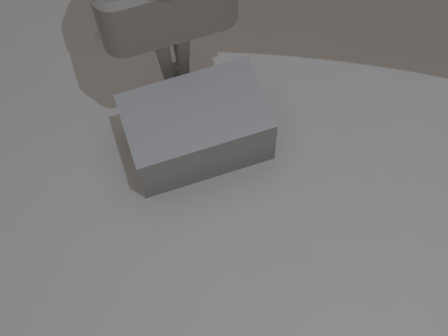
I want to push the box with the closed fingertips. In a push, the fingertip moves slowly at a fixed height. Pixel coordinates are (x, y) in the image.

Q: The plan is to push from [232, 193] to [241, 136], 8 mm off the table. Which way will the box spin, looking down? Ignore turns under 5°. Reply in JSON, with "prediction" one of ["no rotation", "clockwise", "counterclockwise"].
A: {"prediction": "counterclockwise"}

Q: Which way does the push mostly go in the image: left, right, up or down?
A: up
